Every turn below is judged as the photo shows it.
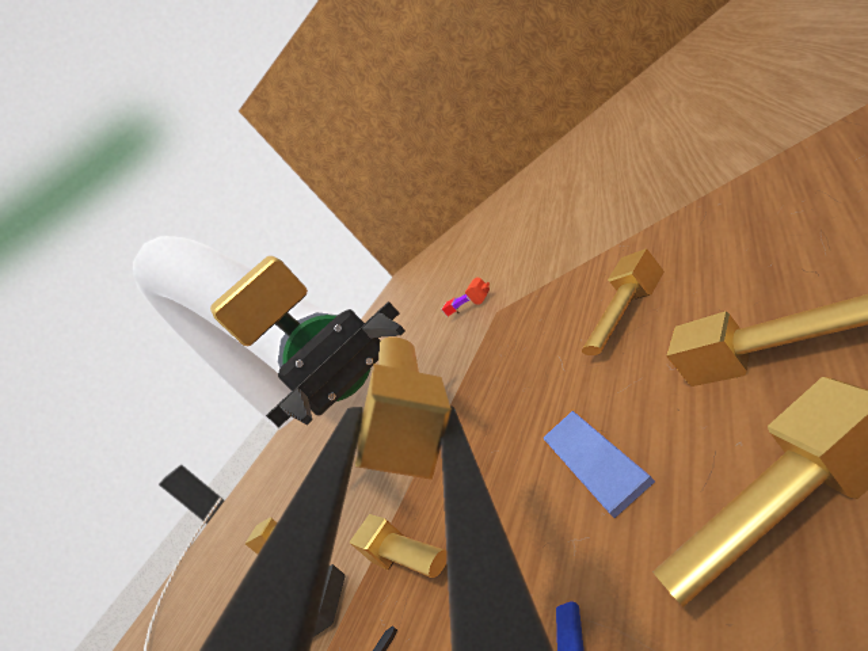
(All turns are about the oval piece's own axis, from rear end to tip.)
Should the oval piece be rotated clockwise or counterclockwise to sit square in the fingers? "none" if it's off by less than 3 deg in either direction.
counterclockwise
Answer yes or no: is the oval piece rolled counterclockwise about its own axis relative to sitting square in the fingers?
no
